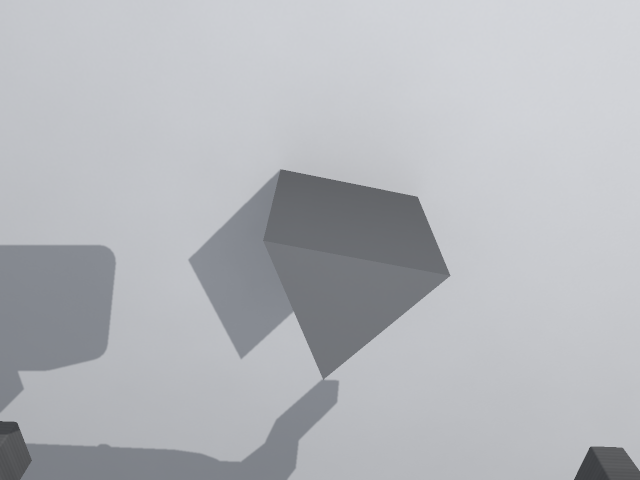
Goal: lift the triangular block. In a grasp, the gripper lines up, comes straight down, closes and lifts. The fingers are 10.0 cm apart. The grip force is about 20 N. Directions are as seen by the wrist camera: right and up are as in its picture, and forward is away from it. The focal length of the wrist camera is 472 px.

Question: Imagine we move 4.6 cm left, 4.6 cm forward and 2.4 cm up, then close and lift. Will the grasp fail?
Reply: Yes
